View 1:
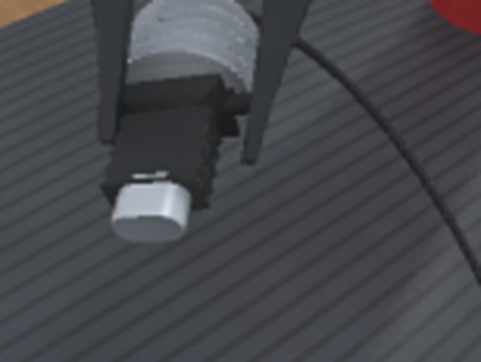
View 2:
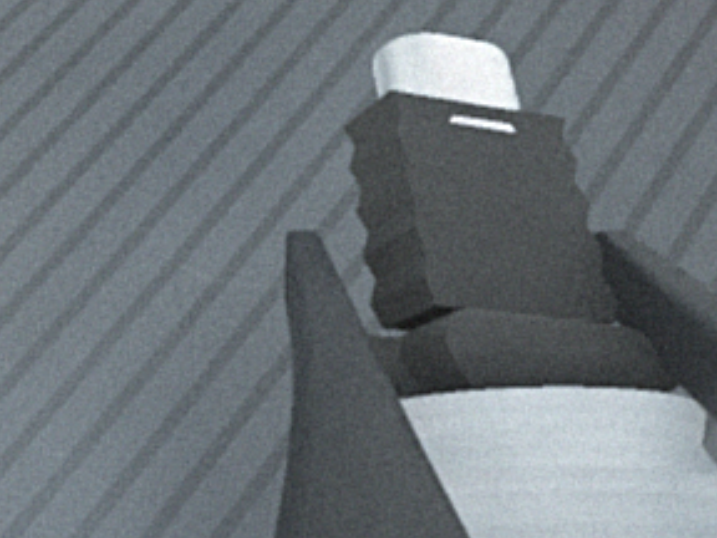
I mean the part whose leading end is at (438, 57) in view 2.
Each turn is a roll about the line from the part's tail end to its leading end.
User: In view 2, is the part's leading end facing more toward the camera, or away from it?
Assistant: Away
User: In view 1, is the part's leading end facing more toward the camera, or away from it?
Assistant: Toward
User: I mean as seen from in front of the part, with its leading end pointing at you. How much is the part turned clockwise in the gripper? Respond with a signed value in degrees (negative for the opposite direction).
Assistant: -18
